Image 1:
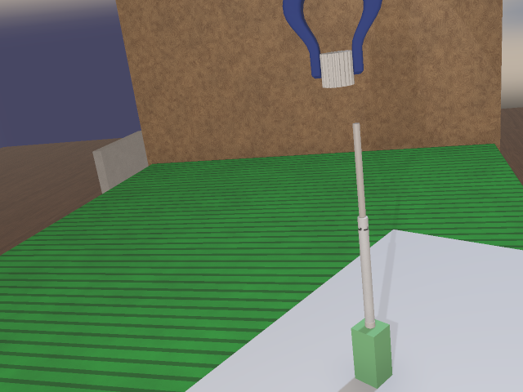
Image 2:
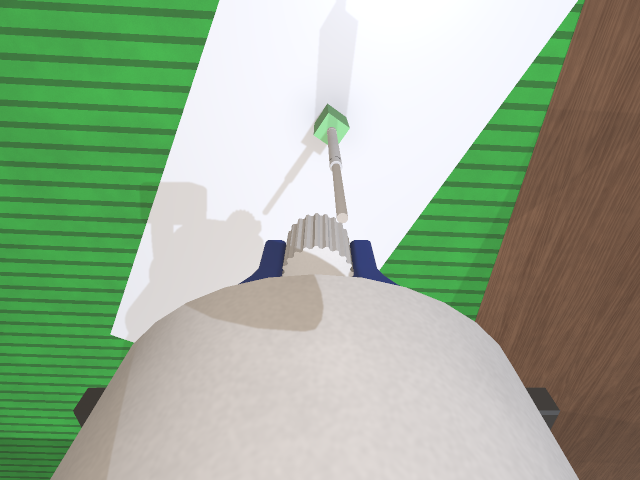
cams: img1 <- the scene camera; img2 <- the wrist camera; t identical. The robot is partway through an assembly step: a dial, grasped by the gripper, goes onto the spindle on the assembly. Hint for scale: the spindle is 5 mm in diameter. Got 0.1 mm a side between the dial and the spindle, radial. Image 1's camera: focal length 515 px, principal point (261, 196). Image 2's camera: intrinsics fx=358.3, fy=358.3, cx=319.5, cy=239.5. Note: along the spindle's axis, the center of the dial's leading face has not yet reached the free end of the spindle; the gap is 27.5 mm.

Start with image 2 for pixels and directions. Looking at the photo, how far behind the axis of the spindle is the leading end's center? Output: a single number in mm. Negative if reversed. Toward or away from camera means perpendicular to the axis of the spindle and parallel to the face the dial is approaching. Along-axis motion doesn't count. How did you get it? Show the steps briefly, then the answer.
Image 2: leading end at (317, 241), spindle at (342, 218)
Image 1: leading end at (338, 85), spindle at (356, 123)
Let g be the gap along the axis, d the offset away from image 2's camera, and s the offset to the right in image 2
s ≈ -10.3 mm
In image 2 it looks 7.2 mm out along the axis: 0.44 g + 0.9 d + 0.07 s = 7.2
In image 1 it looks 27.8 mm out along the axis: 0.98 g - 0.19 d = 27.8
Solving: g = 27.5 mm, d = -4.6 mm
Answer: -4.6
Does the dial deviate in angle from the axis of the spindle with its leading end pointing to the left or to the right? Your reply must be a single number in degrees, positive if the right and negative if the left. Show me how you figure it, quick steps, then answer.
Leading end at (317, 241)
20 mm back along its center line: (317, 272)
If it were straight, that would be at (317, 272)
The difference has a component of 0.0 px to the right
At about 3.13 px/mm, that's 0.0 / 3.13 = 0.0 mm
Its tail end leans asin(0.0 / 20) = 0° that way
Answer: 0
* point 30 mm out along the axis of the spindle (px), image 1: (353, 80)
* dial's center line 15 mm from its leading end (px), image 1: (336, 63)
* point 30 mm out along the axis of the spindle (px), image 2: (346, 253)
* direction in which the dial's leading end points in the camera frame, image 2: [0.00, -0.49, 0.87]
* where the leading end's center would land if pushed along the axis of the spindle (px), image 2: (318, 209)
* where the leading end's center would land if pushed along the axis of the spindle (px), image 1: (341, 123)
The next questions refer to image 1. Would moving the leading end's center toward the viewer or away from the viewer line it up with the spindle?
toward
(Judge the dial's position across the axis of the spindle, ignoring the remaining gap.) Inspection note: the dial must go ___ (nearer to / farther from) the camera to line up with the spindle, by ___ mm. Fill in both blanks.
Nearer to, 4.7 mm
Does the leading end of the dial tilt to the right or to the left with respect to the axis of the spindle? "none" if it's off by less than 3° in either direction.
none
